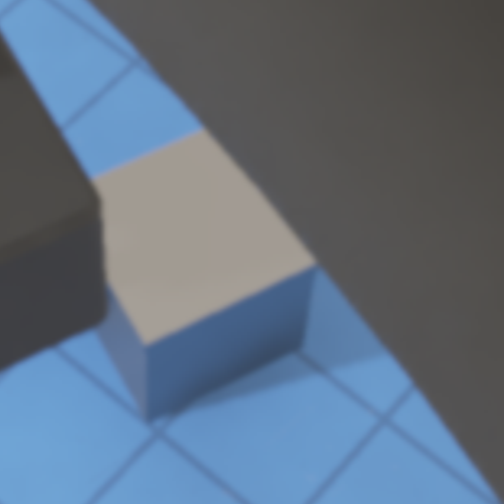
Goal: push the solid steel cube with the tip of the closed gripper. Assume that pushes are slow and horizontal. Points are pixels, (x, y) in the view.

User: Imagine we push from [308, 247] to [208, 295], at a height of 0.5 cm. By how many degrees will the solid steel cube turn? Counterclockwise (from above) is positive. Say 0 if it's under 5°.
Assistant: 0
